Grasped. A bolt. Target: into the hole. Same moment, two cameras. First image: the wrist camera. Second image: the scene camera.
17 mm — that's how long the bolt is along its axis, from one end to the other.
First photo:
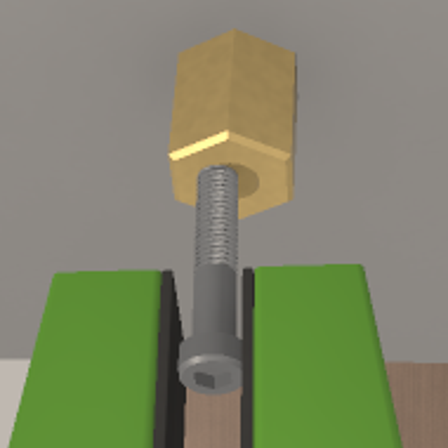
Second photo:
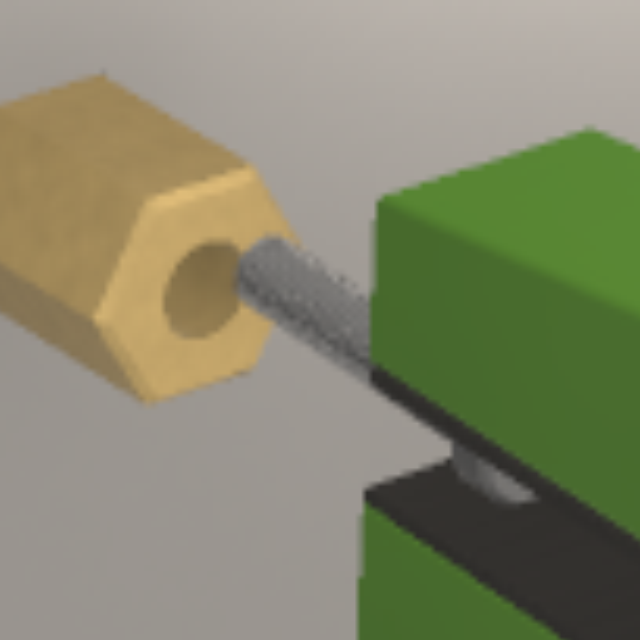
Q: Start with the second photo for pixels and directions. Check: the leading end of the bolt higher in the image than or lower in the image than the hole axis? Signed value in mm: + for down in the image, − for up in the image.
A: -1.8
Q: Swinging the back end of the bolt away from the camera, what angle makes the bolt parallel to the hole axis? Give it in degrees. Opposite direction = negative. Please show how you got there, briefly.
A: If it were straight, the bolt would be seen about 44° from end-on
It's seen about 46° from end-on
Its back end leans 46 - 44 = 2° away from the camera, so its leading end points towards the camera
So: -2
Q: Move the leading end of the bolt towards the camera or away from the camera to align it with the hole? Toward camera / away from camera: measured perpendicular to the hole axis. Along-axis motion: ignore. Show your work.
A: The second photo: leading end at (262, 269), hole at (206, 290)
The first photo: leading end at (217, 176), hole at (231, 181)
Let g be the gap along the axis, d the offset away from the second photo's camera, and s the offset downward in the second photo
s ≈ -1.8 mm
In the second photo it looks 1.4 mm out along the axis: 0.7 g + 0.72 d = 1.4
In the first photo it looks -0.3 mm out along the axis: 0.77 g - 0.53 d + 0.35 s = -0.3
Solving: g = 1.1 mm, d = 0.9 mm
So: Towards
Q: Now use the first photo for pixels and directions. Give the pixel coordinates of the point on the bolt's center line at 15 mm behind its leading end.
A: (213, 355)
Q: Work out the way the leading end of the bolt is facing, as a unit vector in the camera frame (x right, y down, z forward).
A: [-0.01, -0.80, 0.60]
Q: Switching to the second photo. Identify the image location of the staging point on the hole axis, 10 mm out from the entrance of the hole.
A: (365, 388)
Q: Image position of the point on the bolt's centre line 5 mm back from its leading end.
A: (342, 322)
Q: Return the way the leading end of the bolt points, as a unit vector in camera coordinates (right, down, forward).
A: [-0.61, -0.48, 0.63]
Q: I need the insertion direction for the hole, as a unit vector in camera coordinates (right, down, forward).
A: [-0.62, -0.45, 0.65]
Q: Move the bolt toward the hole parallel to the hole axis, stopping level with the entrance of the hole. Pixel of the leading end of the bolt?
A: (245, 258)
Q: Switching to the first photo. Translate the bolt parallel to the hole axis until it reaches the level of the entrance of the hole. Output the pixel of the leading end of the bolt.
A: (218, 164)
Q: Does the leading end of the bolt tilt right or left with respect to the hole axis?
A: Left
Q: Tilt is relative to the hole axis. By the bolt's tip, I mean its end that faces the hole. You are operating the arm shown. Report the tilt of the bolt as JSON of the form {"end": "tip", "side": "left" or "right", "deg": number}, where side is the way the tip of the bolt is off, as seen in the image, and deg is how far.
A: {"end": "tip", "side": "left", "deg": 2}
